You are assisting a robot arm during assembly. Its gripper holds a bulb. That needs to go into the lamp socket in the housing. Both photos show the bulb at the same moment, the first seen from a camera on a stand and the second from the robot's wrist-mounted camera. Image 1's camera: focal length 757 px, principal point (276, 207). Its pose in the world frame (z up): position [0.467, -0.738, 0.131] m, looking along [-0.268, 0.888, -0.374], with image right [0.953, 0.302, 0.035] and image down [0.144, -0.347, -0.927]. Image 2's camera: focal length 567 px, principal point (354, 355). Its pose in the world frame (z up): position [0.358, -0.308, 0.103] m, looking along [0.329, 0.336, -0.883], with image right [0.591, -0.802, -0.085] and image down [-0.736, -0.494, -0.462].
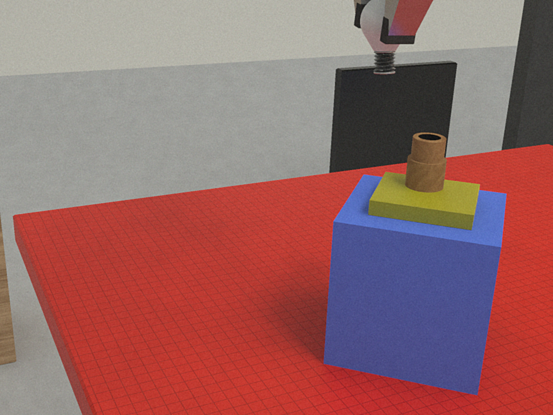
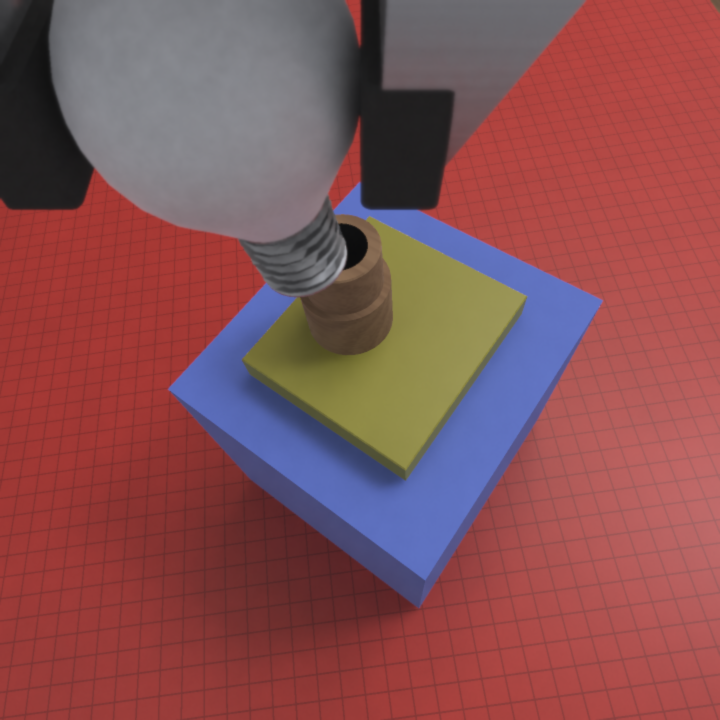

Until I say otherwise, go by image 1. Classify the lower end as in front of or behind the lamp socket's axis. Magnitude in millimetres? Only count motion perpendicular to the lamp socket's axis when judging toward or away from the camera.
in front, 19 mm
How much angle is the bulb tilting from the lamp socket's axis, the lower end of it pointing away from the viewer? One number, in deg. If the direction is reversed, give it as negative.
-6.0
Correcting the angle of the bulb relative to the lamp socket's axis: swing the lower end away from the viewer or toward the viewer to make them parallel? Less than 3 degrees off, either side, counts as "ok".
away
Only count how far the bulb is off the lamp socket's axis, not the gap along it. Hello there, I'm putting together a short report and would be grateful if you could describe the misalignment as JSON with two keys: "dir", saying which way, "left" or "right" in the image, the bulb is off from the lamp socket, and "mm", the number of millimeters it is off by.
{"dir": "left", "mm": 33}
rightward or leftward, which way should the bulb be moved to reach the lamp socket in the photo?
rightward
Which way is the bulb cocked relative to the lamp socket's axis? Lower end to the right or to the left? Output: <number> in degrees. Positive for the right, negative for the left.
4.4
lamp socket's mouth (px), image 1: (429, 137)
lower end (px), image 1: (384, 73)
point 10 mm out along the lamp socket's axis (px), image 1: (431, 122)
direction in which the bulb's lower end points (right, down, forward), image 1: [0.02, 0.96, 0.26]
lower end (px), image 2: (304, 261)
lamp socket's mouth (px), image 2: (338, 246)
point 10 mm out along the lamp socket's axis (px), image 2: (333, 220)
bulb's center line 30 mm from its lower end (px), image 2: (223, 97)
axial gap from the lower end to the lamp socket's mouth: 44 mm
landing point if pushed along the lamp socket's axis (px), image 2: (337, 382)
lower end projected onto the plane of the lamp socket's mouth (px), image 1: (378, 140)
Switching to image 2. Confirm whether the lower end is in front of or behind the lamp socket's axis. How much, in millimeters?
in front, 37 mm
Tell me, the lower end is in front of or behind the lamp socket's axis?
in front
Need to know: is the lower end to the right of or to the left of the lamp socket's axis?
left
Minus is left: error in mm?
-7 mm
